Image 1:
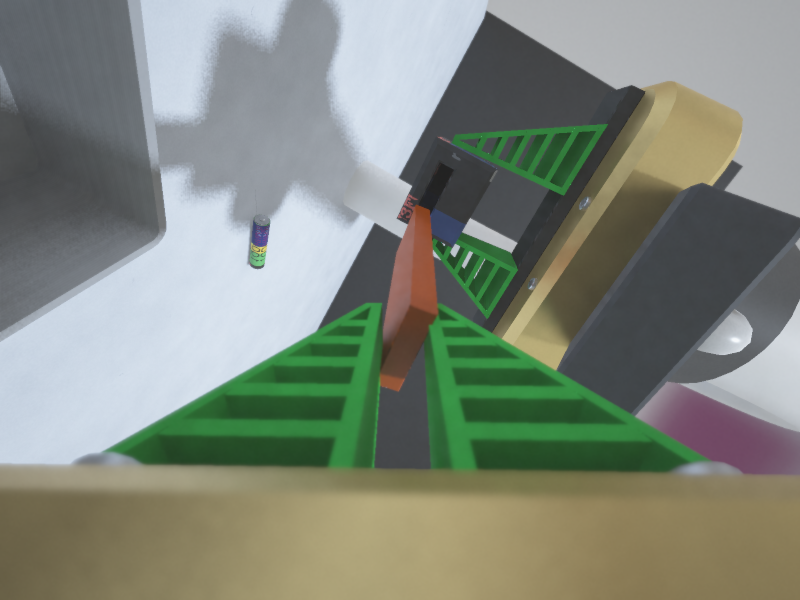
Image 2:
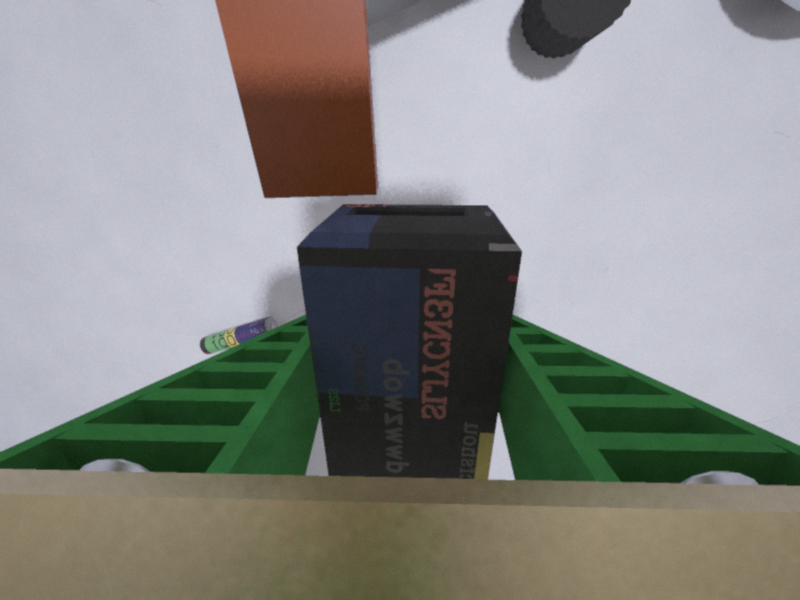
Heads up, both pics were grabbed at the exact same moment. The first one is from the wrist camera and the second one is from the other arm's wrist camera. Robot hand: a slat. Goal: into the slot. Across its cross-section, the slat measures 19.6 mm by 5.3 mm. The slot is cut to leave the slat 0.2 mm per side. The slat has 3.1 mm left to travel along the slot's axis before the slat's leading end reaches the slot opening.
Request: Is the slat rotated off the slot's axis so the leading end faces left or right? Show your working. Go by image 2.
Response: Leading end at [323, 192]
20 mm back along its center line: [302, 57]
If it were straight, that would be at [309, 59]
The difference has a component of 5.4 px left
At about 6.74 px/mm, that's 5.4 / 6.74 = 0.8 mm
Its rear end leans asin(0.8 / 20) = 2° that way, so its leading end points right
Final answer: Right

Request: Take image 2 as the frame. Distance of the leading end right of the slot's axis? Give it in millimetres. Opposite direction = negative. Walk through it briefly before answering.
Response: Leading end at [323, 192], slot at [408, 211]
Gap along the axis ≈ 3.1 mm
Pushed straight in, it lands at [324, 210]
Its miss has a component of 83.4 px left
Scale that way ≈ 5.55 px/mm
Offset = 83.4 / 5.55 = 15.0 mm
Final answer: -15.0

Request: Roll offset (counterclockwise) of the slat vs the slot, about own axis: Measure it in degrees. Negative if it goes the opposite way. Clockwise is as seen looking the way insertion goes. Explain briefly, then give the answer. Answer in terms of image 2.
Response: Across its leading end, its midline runs from [268, 194] to [377, 190]
Matched to the slot, that would run from [270, 193] to [377, 191]
So it's rolled about 5° counterclockwise
Final answer: 5

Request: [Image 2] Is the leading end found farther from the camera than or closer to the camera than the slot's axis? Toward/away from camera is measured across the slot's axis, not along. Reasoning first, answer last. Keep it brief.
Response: Leading end at [323, 192], slot at [408, 211]
Gap along the axis ≈ 3.1 mm
Pushed straight in, it lands at [324, 210]
Its miss has a component of 3.4 px farther from the camera
Scale that way ≈ 1.18 px/mm
Offset = 3.4 / 1.18 = 2.9 mm
Final answer: Farther

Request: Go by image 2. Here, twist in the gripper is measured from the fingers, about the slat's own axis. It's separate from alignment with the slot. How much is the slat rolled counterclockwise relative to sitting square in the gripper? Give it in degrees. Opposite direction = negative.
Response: -21

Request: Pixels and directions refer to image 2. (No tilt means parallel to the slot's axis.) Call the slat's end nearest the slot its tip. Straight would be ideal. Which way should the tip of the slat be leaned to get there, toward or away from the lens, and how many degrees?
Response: Toward the lens, 7°
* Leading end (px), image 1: [412, 231]
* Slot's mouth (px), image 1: [433, 192]
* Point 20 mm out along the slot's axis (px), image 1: [428, 201]
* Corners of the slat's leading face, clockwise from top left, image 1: [416, 204], [429, 209], [409, 257], [396, 252]
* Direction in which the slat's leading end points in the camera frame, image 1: [0.06, -0.47, 0.88]
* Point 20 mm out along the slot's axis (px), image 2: [408, 80]
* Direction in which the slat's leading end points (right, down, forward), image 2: [0.04, 0.84, 0.55]
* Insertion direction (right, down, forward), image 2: [0.01, 0.90, 0.43]
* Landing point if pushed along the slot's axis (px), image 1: [413, 229]
